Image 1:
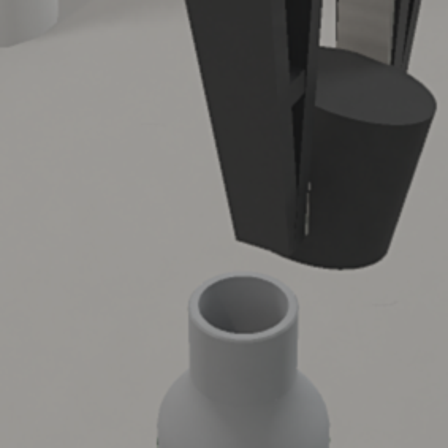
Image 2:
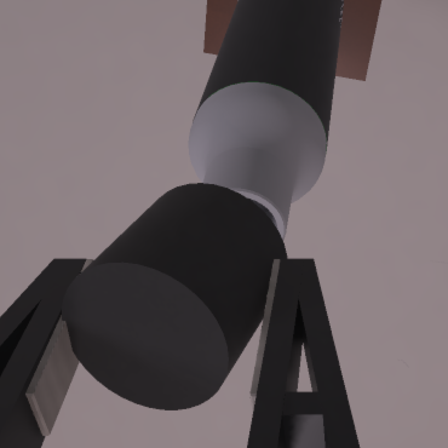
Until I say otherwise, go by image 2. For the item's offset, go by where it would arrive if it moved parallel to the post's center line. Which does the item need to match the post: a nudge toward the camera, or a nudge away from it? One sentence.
It needs a nudge away from the camera.

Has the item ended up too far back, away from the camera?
No

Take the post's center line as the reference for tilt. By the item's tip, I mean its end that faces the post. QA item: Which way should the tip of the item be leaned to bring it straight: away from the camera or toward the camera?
The tip should be leaned 5° toward the camera.

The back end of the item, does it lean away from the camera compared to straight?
No

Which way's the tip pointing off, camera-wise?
Away from the camera.

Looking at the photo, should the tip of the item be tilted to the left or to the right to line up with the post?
To the left.

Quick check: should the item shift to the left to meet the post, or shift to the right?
It should shift to the right.

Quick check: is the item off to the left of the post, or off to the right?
It's off to the left.
